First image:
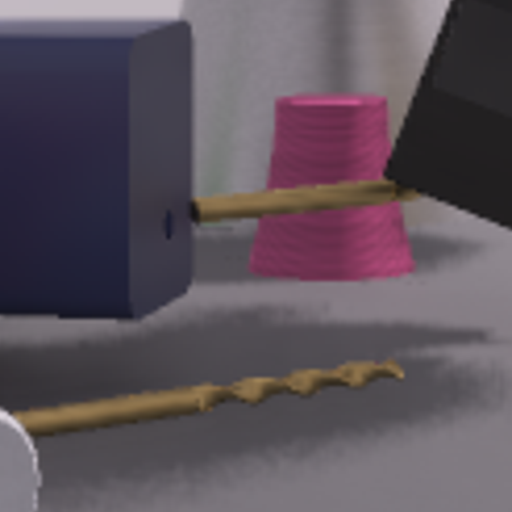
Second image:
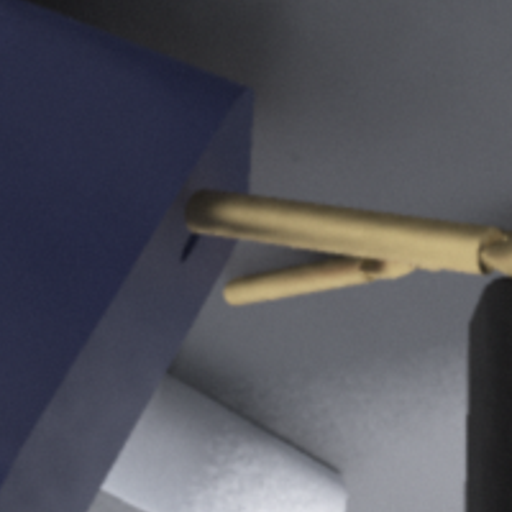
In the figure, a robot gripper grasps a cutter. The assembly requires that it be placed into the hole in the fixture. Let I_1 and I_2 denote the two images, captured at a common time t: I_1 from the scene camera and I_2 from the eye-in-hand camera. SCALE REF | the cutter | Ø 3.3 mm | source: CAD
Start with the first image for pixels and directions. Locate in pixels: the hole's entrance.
(168, 225)

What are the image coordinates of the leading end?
(192, 211)

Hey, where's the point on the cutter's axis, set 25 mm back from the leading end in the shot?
(380, 192)

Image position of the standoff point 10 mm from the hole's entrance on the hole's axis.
(248, 227)

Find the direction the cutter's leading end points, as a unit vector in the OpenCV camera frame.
[-0.98, 0.10, -0.15]

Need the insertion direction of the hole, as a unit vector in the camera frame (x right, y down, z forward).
[-0.91, -0.04, 0.41]

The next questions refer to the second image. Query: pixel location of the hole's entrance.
(192, 240)

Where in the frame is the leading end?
(197, 209)

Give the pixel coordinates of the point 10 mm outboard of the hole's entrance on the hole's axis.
(309, 284)

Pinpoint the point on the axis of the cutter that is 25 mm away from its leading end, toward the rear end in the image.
(476, 248)

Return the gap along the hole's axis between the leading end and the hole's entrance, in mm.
0.9 mm

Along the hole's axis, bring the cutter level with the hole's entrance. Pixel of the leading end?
(186, 205)

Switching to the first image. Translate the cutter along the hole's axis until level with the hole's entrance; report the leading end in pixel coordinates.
(185, 211)

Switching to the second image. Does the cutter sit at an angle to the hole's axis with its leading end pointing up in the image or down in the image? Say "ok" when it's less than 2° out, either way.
down

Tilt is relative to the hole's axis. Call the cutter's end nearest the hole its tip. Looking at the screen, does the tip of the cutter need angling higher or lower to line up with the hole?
Higher

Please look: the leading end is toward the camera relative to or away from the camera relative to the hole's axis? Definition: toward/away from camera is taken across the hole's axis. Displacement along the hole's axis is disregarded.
toward

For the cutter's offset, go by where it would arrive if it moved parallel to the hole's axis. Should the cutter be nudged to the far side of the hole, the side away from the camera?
Yes

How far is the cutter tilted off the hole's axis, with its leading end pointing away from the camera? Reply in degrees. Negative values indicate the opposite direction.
+33

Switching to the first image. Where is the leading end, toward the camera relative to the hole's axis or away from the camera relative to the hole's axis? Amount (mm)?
away, 8.1 mm

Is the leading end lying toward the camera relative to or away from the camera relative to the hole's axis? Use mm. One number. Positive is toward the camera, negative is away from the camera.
-8.1
